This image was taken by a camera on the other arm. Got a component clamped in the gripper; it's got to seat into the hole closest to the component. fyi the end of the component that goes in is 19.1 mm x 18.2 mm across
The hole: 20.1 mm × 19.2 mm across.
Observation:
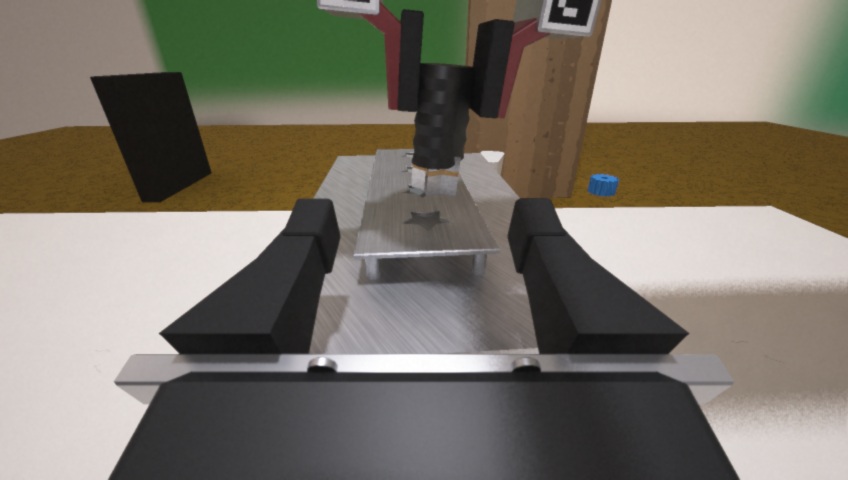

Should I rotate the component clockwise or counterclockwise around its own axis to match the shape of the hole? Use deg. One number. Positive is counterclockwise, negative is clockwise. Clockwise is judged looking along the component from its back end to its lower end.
27
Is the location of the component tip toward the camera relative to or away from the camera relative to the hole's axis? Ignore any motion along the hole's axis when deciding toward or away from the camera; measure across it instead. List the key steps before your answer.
Lower end at (435, 189), hole at (426, 218)
Gap along the axis ≈ 10.9 mm
Pushed straight in, it lands at (435, 214)
Its miss has a component of 4.9 px away from the camera
Scale that way ≈ 0.99 px/mm
Offset = 4.9 / 0.99 = 4.9 mm
Final answer: Away
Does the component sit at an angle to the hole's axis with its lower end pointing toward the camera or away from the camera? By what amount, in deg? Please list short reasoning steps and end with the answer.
If it were straight, the component would be seen about 70° from end-on
It's seen about 70° from end-on
Its back end leans 70 - 70 = 0°
Final answer: 0°
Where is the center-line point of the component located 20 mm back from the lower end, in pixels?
(440, 139)
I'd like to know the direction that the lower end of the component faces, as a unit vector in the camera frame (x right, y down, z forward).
[-0.08, 0.87, 0.48]
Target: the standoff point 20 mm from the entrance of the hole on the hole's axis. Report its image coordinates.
(426, 171)
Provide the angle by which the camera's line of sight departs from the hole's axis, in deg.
66°
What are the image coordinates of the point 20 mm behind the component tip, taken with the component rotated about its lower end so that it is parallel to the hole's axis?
(436, 139)
